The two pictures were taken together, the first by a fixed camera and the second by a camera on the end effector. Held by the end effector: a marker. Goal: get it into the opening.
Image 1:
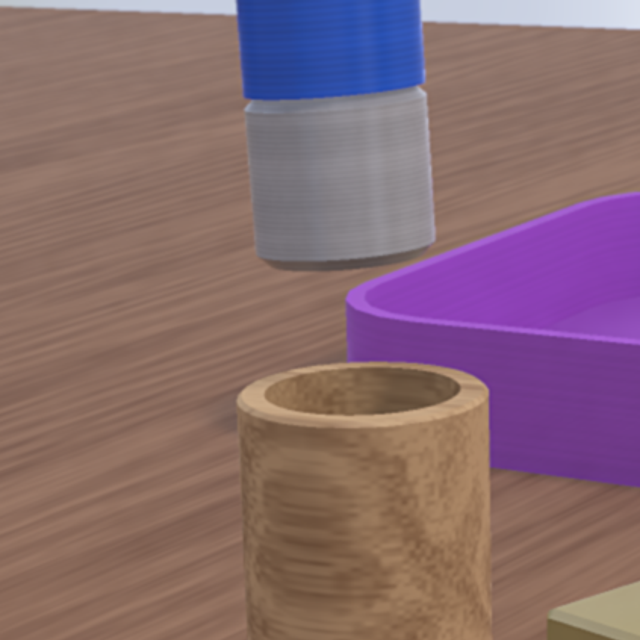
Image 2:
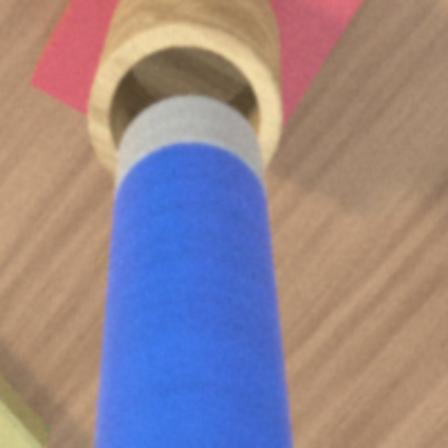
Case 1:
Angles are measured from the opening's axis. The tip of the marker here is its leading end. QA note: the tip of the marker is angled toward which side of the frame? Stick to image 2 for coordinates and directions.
Left
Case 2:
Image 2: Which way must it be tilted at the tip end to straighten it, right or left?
right
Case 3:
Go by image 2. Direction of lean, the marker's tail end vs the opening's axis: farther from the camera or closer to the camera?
Farther
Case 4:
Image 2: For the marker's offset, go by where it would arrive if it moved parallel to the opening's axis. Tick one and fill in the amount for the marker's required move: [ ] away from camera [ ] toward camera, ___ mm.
Toward camera, 0.9 mm
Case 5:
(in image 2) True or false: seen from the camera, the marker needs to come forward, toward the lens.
True
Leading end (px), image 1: (346, 258)
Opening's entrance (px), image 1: (362, 390)
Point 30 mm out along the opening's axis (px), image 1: (351, 18)
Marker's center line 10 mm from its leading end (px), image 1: (337, 134)
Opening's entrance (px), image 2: (184, 119)
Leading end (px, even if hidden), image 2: (189, 160)
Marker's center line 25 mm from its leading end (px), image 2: (191, 264)
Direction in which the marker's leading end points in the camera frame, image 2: [0.03, -0.40, 0.92]
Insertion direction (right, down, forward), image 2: [0.07, -0.35, 0.93]
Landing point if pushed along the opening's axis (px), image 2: (193, 128)
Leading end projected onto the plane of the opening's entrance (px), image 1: (350, 388)
